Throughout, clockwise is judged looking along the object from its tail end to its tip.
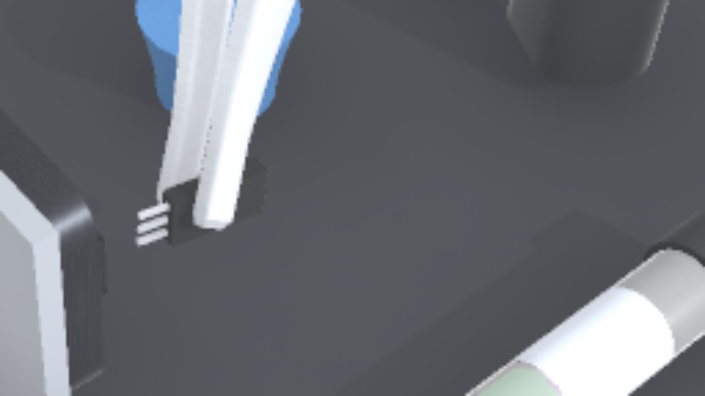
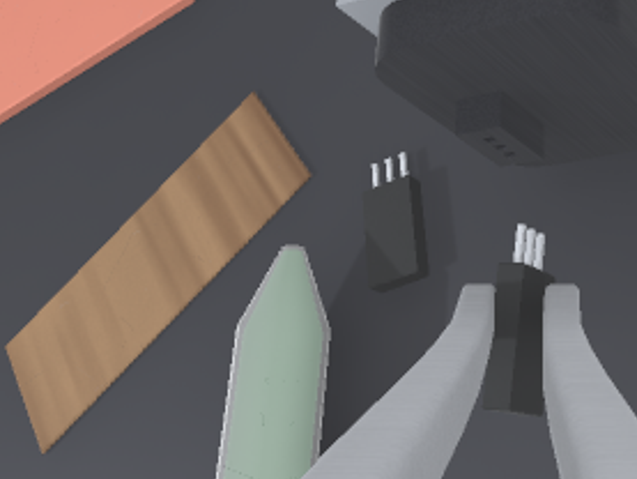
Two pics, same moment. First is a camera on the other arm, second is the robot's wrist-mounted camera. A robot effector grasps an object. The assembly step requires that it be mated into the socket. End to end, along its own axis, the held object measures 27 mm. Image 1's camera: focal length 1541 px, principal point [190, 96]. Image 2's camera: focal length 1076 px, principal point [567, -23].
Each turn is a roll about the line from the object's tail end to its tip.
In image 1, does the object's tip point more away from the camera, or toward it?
toward
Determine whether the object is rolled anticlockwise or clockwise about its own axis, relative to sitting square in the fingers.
anticlockwise
